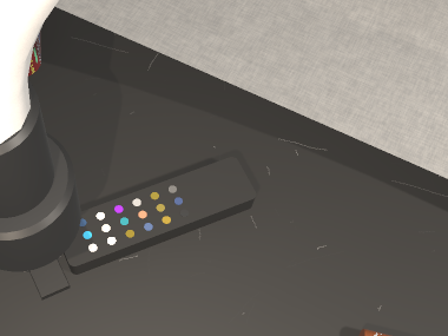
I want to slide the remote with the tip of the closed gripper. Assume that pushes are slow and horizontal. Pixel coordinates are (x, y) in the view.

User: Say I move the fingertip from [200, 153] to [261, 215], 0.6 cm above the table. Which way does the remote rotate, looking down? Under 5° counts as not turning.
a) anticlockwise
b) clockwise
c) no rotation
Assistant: b
